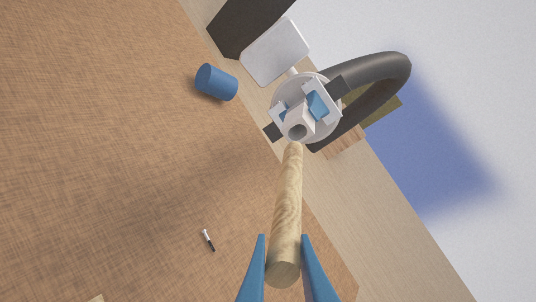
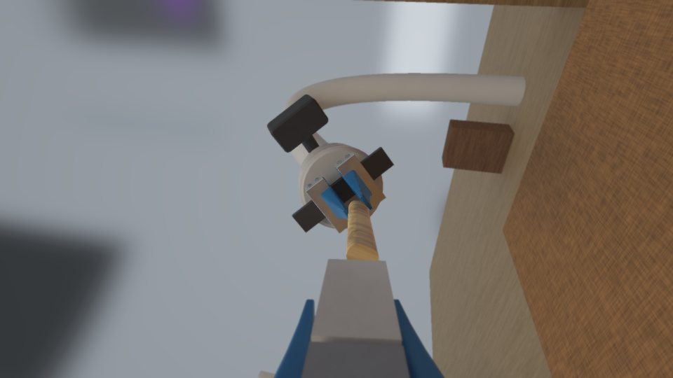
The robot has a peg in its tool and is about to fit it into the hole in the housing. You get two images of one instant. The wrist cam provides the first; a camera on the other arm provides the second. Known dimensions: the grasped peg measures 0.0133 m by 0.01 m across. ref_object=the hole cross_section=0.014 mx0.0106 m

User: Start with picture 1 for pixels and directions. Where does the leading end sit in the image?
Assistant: (293,150)
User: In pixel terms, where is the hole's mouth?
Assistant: (297,132)
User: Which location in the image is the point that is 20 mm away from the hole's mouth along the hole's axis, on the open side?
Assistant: (295,144)
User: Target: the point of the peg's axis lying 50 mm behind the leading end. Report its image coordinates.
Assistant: (288,198)
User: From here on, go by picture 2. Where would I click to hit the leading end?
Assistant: (362,257)
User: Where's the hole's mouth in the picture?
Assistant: (356,281)
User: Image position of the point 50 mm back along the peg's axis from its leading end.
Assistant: (359,224)
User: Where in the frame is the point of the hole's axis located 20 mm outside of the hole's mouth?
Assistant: (356,258)
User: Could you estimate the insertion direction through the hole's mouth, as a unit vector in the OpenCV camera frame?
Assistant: [-0.06, 0.19, -0.98]
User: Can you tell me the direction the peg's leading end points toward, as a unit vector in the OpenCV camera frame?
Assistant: [-0.05, 0.16, -0.99]
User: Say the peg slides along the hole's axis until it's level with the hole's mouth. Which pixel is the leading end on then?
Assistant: (363,285)
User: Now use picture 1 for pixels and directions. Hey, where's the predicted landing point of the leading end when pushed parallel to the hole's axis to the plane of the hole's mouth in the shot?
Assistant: (295,136)
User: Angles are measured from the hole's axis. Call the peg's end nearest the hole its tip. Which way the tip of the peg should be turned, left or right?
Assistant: It should be turned to the right.
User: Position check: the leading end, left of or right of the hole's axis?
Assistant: Left
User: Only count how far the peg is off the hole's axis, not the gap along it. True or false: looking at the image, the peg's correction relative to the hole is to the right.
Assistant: True
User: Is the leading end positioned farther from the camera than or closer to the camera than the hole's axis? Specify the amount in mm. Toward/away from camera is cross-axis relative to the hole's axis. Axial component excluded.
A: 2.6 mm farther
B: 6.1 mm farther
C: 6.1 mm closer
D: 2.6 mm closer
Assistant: A
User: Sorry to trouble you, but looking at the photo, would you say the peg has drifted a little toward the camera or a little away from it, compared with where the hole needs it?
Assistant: away
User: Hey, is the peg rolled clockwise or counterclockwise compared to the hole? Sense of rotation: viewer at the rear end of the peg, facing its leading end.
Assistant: Counterclockwise
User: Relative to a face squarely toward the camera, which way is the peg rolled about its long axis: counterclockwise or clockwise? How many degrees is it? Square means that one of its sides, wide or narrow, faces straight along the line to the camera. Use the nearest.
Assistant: Clockwise, 27.9°
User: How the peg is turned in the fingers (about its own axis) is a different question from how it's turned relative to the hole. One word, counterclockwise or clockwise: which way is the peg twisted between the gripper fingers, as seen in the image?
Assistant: clockwise
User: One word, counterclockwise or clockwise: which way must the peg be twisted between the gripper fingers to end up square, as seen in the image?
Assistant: counterclockwise
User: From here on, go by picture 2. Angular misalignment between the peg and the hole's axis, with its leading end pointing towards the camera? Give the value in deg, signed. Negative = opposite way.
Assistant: 1.7
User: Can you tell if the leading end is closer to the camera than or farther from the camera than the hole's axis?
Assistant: Farther
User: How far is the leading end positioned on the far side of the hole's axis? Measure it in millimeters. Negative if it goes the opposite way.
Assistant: 1.3
